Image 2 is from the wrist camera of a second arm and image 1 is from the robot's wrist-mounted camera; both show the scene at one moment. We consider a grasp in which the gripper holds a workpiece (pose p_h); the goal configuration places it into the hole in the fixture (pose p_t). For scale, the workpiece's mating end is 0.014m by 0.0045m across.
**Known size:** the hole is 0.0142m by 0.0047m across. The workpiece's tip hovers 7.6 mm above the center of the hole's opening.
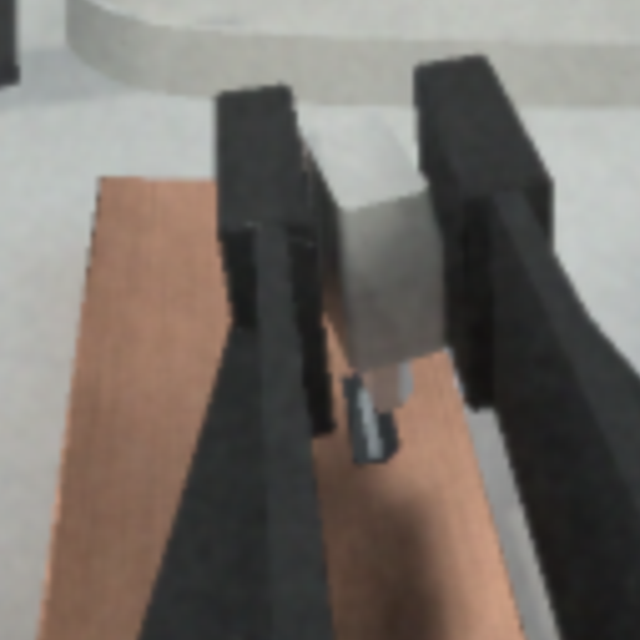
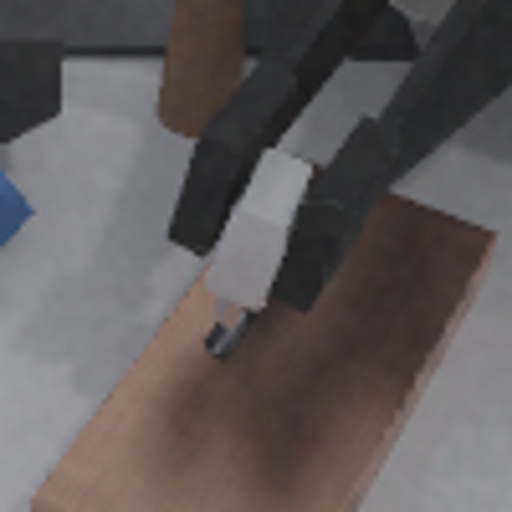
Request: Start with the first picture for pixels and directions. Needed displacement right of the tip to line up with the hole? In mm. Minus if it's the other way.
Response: 0.0

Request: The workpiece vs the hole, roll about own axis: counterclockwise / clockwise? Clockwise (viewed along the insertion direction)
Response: Counterclockwise

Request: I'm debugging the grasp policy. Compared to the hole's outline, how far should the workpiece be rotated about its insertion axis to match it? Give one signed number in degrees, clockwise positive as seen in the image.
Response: 9°

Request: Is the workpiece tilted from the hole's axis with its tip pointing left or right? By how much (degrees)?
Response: 10° right
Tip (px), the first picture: (379, 369)
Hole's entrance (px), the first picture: (370, 417)
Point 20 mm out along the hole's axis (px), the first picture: (394, 282)
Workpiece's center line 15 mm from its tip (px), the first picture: (370, 263)
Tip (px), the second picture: (233, 298)
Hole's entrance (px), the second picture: (229, 329)
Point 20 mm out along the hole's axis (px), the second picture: (240, 244)
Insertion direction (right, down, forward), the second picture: [0.01, 0.64, 0.77]
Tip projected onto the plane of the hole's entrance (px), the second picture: (229, 329)
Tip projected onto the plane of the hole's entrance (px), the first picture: (370, 417)
